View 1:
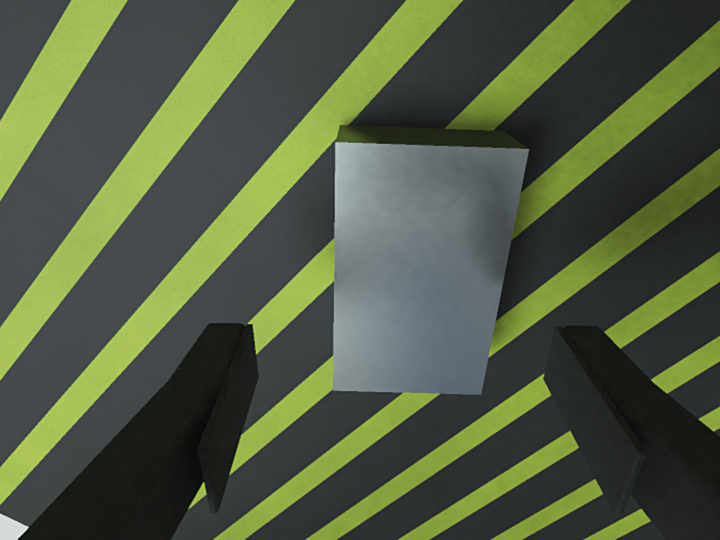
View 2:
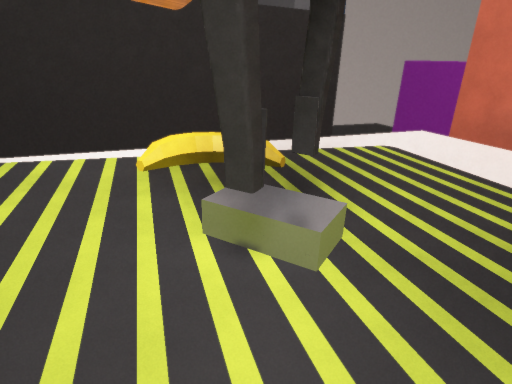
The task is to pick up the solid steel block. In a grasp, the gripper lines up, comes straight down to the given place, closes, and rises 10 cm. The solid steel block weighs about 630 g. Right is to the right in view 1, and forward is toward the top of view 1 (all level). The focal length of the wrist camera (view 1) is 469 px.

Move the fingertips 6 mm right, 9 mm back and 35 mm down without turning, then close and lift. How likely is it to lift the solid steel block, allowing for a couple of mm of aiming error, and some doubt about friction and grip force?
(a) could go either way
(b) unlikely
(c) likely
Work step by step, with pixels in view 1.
Open fingertips: (299, 304) and (520, 305)
Their height above the table: 12 mm
Way in: clear.
The fingers overlap it by 11 mm from their tips.
Width at the pads: 46 mm
Once gripped, the pads press on it head-on.
Weight: about 630 g
Center of mass: (414, 266), 13 mm horizontally from the middle of where it's gripped
The pads can hold that.
Answer: c
